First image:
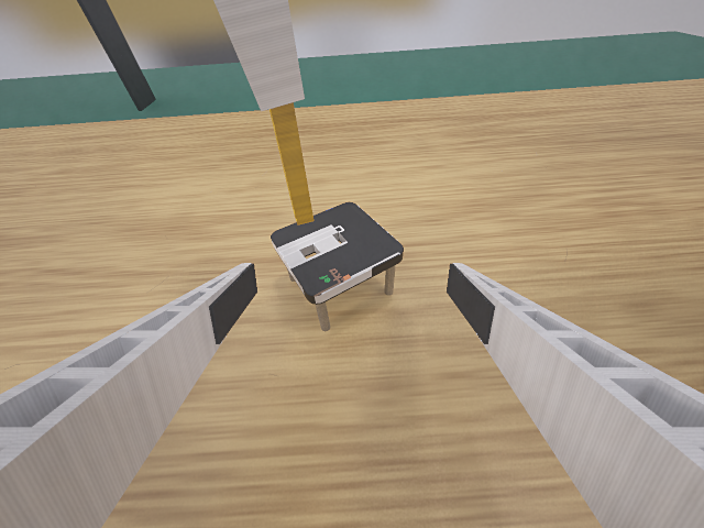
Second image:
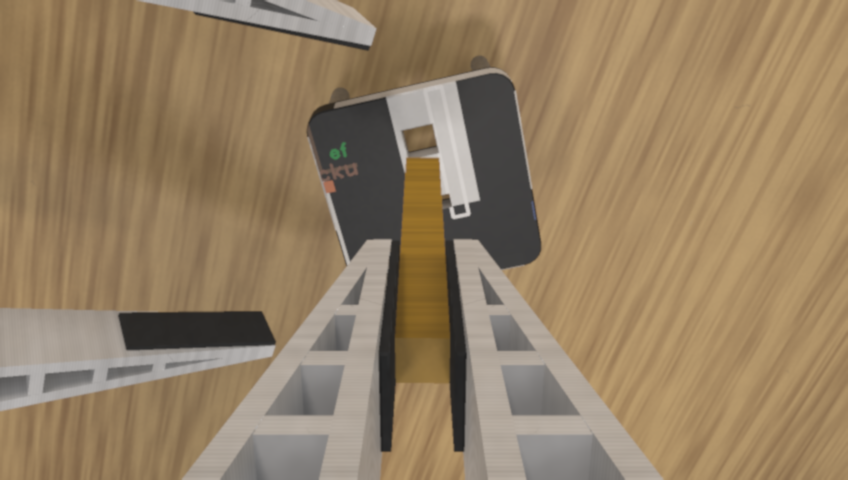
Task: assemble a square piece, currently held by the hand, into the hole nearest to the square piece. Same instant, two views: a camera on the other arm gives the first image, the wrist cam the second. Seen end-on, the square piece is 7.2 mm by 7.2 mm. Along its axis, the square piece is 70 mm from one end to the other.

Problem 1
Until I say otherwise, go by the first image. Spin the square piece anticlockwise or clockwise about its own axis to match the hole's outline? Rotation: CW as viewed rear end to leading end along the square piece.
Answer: anticlockwise
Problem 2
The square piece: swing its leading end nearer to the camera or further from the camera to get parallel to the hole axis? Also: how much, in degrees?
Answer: 1° nearer
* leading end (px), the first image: (304,218)
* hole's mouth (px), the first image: (309,251)
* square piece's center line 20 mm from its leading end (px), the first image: (295,176)
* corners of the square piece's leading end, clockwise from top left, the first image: (294,215), (310,211), (314,221), (297,225)
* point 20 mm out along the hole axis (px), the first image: (302,217)
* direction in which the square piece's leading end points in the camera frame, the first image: [0.04, 0.67, 0.75]
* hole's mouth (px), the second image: (420,142)
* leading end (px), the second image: (422,173)
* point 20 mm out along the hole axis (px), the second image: (422,170)
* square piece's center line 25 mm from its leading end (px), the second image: (422,220)
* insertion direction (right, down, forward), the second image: [-0.02, -0.43, 0.90]
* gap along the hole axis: 20 mm
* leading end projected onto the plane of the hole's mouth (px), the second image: (420,144)
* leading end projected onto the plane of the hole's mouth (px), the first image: (311,250)
